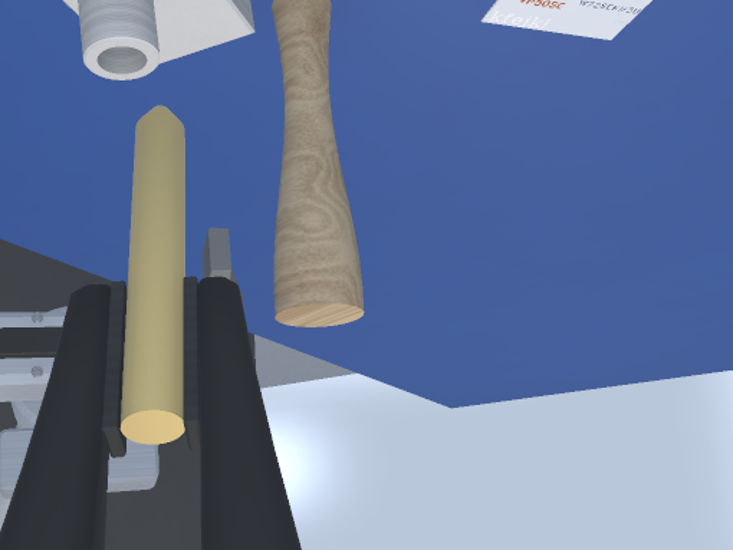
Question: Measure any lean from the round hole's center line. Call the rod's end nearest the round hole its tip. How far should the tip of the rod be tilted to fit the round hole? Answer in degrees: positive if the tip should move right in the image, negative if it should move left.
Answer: -5°
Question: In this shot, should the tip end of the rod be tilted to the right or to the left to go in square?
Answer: It should be tilted to the left.
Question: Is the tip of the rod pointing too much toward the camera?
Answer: No
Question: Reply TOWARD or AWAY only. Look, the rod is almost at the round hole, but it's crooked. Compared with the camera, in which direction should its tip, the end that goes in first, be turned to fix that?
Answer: TOWARD
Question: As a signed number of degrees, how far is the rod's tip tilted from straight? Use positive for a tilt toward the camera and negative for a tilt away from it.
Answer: -22°
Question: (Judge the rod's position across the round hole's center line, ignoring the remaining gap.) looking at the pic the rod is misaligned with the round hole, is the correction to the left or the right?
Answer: to the left
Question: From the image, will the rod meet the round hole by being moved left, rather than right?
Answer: Yes
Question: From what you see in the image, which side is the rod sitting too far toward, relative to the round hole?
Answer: The right
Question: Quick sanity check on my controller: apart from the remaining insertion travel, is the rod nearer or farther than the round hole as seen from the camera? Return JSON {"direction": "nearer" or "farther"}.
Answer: {"direction": "nearer"}
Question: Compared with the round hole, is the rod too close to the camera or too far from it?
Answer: Too close
